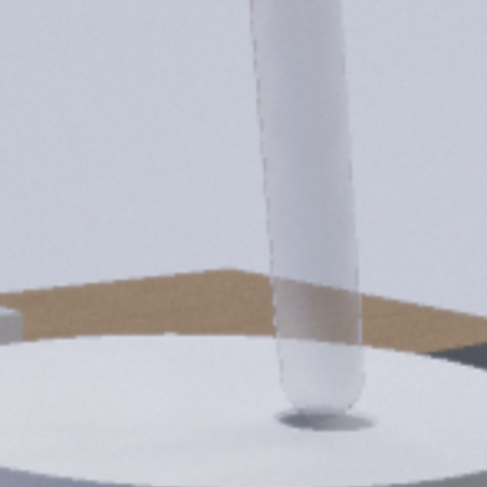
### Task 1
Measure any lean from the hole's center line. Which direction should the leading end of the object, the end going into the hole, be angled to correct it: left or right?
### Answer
left

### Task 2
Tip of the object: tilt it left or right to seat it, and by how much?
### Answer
Left by 5°
